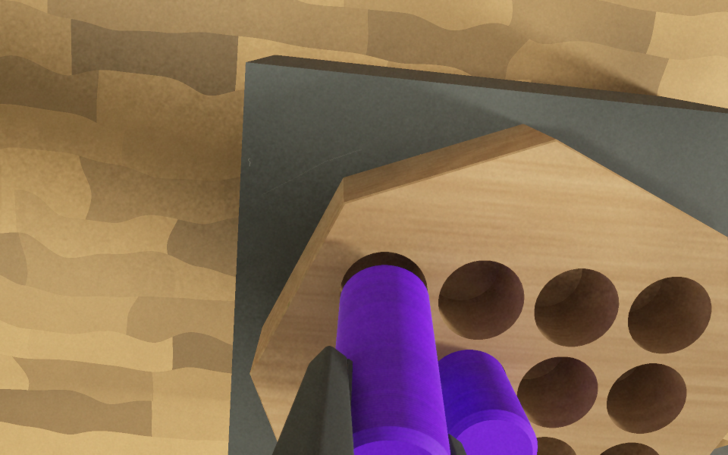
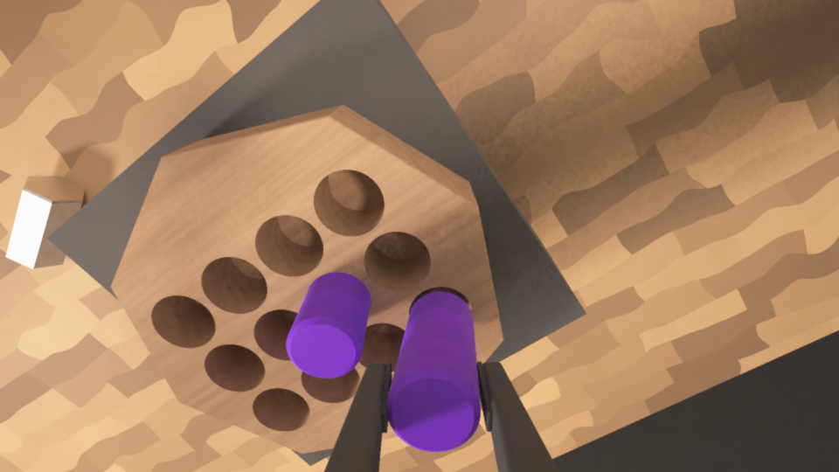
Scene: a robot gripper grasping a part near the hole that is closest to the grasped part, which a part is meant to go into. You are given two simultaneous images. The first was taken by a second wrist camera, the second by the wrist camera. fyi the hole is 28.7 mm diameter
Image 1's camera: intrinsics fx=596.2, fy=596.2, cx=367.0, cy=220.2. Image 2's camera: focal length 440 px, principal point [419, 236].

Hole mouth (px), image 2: [440, 314]
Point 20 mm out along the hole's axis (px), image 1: [388, 320]
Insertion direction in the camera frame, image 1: [-0.04, -0.29, 0.96]
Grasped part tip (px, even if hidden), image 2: [441, 320]
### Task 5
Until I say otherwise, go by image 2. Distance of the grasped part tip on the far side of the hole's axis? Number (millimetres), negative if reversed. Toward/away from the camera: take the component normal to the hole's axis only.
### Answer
-0.1
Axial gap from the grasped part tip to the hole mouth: 4.7 mm
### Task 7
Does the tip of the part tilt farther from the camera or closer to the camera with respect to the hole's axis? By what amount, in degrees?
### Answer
Farther, 11 deg
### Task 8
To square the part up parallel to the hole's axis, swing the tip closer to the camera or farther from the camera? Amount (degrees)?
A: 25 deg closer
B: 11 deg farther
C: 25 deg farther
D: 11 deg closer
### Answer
D
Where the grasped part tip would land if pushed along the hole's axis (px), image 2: [440, 314]
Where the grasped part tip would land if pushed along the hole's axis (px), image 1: [383, 293]
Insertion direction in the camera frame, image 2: [0.00, -0.40, 0.92]
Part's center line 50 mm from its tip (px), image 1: [387, 418]
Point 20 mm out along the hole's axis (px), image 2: [442, 341]
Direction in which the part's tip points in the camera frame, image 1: [0.01, -0.47, 0.88]
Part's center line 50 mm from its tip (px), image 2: [435, 382]
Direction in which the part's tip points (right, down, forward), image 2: [0.08, -0.23, 0.97]
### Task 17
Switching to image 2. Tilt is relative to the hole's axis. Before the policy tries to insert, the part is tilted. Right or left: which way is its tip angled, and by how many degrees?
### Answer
Right, 4 degrees
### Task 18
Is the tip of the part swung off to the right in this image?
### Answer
Yes.
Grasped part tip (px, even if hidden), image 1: [384, 299]
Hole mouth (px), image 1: [383, 293]
